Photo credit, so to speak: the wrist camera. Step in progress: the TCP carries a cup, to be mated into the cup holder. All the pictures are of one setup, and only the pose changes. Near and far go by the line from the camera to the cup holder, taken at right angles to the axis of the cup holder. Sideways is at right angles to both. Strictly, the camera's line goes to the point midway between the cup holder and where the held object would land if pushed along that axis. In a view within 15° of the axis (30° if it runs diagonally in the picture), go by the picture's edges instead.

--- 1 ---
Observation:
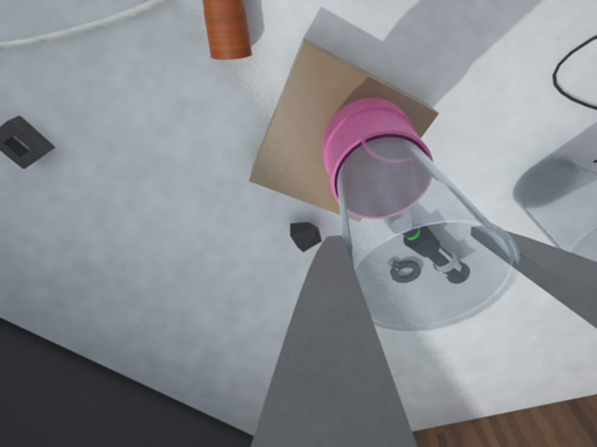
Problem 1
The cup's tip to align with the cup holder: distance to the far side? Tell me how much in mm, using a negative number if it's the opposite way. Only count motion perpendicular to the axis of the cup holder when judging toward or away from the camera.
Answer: 0
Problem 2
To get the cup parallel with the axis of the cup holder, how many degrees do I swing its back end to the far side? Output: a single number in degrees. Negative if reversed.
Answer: 0
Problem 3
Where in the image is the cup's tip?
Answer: (381, 180)
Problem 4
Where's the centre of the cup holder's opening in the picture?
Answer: (381, 179)
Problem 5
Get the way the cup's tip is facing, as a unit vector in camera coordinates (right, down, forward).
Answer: [-0.01, -0.62, 0.78]

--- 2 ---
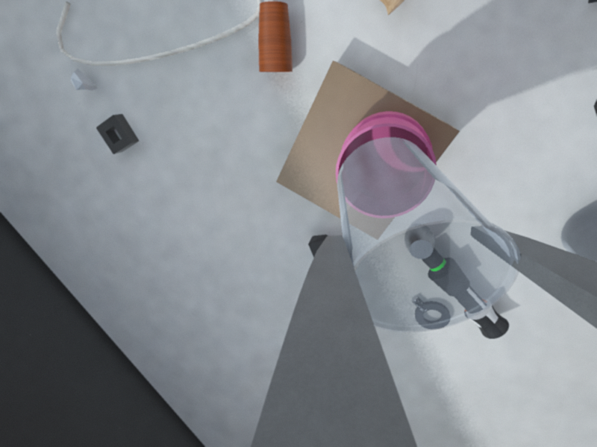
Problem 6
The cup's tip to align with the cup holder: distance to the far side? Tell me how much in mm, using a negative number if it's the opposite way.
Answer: -1
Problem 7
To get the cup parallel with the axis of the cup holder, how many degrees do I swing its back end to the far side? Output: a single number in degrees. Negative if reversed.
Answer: -14
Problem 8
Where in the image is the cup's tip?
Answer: (381, 180)
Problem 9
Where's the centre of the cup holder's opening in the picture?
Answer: (383, 173)
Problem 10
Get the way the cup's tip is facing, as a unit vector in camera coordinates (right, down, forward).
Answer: [-0.01, -0.62, 0.78]

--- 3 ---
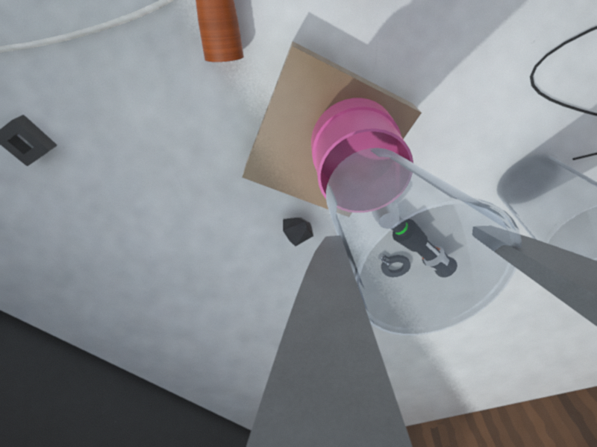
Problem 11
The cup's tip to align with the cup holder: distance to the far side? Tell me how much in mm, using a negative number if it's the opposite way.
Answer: -4
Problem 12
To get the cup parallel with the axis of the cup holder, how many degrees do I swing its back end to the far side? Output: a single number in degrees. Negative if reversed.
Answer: 5
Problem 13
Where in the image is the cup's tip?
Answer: (369, 191)
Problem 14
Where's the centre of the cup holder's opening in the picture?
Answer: (365, 174)
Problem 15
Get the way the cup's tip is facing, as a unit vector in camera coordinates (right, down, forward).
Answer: [-0.12, -0.50, 0.86]

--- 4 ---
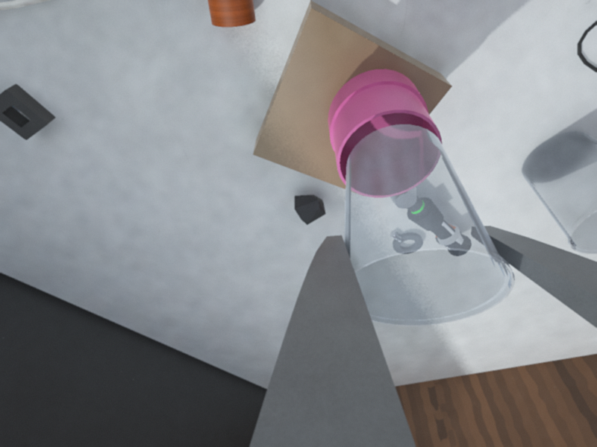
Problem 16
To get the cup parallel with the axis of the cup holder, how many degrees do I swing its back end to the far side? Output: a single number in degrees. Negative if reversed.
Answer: -2
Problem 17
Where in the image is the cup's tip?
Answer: (393, 166)
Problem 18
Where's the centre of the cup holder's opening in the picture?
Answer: (388, 159)
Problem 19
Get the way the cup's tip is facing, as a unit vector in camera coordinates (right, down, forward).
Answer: [0.07, -0.76, 0.64]

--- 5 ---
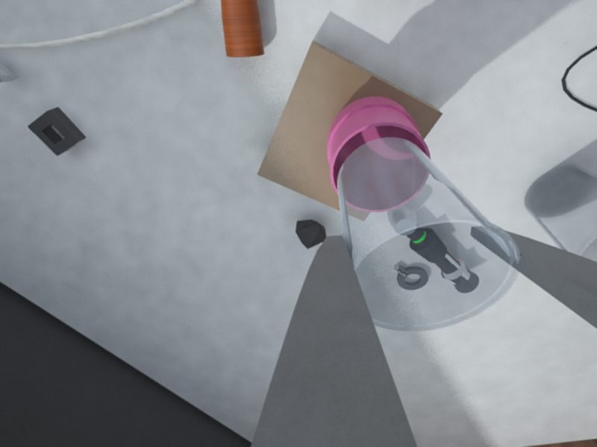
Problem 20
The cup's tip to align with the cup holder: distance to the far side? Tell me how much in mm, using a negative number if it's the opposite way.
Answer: -2
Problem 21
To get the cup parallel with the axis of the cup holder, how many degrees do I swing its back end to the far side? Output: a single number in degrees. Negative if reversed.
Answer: -5
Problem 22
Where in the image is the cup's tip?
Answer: (381, 180)
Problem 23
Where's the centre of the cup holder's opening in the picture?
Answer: (379, 171)
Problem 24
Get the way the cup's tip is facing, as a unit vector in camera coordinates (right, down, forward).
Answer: [-0.01, -0.62, 0.78]

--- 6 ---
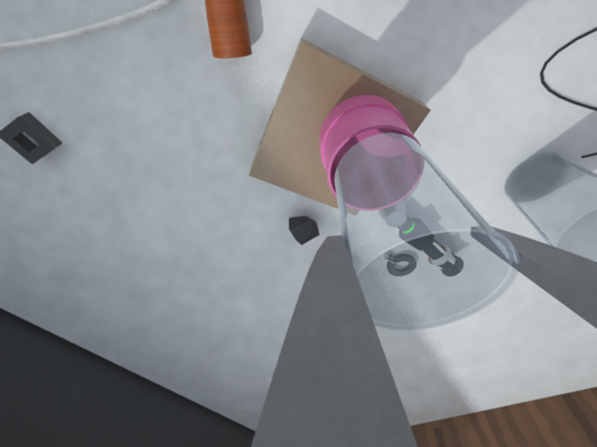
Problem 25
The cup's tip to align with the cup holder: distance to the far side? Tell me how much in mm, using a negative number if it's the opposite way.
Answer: 4
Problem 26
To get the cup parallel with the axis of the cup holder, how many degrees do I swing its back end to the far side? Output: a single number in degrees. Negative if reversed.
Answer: -4
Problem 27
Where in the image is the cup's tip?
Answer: (379, 175)
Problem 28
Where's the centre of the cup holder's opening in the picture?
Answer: (375, 172)
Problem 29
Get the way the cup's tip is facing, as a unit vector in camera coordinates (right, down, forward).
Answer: [-0.04, -0.67, 0.74]

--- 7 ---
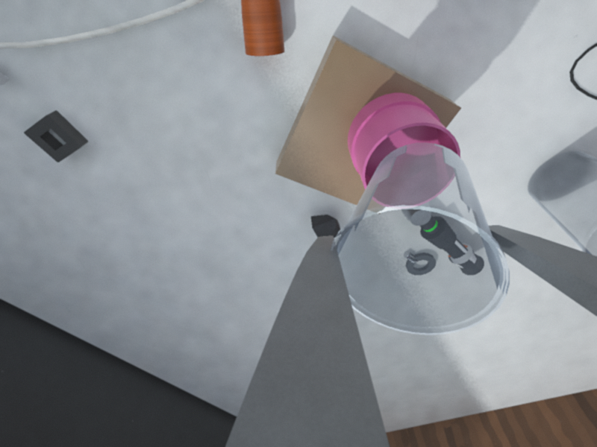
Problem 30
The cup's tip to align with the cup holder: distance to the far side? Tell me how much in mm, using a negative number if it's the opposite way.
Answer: -2
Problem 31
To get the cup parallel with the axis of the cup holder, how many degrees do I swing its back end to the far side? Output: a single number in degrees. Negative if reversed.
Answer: 16
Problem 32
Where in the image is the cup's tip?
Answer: (418, 186)
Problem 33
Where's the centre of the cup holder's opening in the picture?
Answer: (410, 170)
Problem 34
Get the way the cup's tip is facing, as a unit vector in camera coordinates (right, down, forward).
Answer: [0.35, -0.54, 0.77]

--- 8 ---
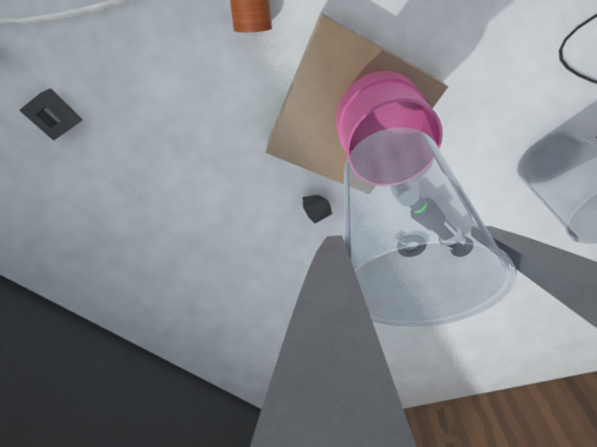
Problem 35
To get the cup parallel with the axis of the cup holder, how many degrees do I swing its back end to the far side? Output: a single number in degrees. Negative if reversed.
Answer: -4
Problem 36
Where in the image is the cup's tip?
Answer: (390, 169)
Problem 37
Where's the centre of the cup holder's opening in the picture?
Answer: (393, 146)
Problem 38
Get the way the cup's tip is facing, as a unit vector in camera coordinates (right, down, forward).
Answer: [0.05, -0.73, 0.68]
